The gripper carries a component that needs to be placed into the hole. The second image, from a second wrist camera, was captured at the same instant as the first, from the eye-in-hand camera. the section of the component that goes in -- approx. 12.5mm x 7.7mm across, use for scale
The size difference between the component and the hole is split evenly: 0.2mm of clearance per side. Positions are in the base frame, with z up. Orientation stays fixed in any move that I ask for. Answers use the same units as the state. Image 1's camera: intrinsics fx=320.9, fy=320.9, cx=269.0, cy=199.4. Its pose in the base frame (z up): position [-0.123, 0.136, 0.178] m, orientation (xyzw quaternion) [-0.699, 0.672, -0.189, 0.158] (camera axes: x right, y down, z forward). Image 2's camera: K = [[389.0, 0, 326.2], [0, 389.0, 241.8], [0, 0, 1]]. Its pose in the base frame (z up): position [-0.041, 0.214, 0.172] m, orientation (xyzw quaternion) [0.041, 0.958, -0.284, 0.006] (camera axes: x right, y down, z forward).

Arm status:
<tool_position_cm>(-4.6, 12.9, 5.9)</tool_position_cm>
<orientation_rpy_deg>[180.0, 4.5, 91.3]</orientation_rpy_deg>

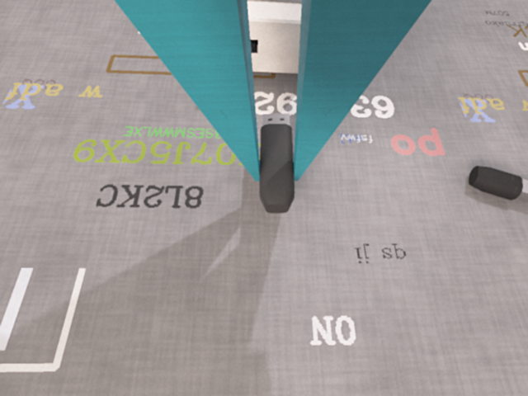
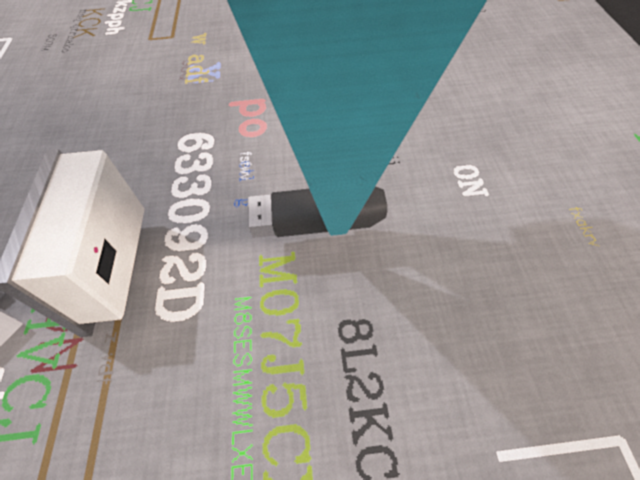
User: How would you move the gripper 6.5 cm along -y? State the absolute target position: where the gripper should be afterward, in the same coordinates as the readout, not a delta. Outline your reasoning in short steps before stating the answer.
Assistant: Now at (-4.6, 12.9, 5.9)
Move by (0.0, -6.5, 0.0)
x: -4.6 + 0.0 = -4.6
y: 12.9 - 6.5 = 6.4
z: 5.9 + 0.0 = 5.9
Final answer: (-4.6, 6.4, 5.9)
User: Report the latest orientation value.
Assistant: [180.0, 4.5, 91.3]
